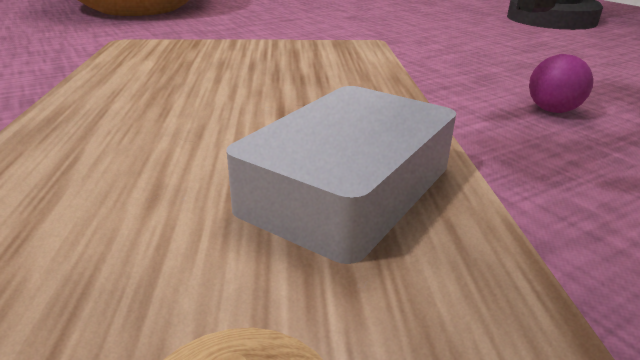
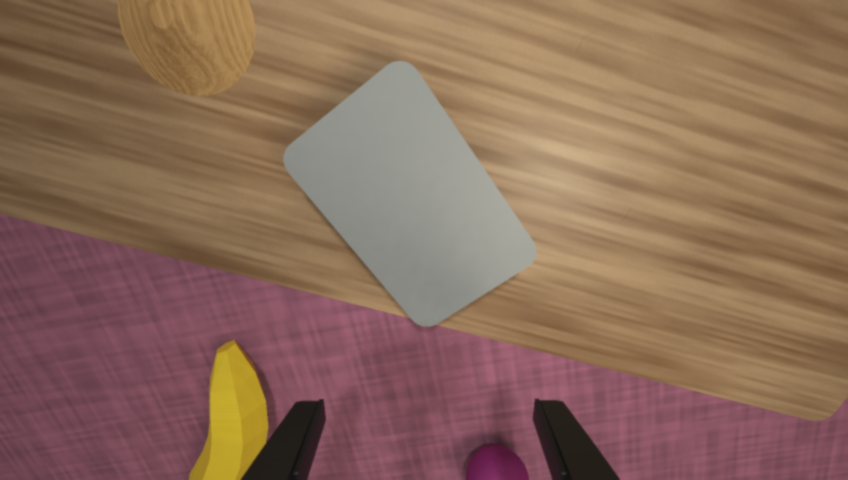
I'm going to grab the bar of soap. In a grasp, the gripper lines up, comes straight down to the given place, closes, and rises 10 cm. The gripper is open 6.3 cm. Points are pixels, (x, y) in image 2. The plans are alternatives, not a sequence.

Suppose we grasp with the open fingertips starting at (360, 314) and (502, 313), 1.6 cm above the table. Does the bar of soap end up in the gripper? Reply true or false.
false

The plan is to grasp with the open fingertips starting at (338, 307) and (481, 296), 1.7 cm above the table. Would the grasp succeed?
No
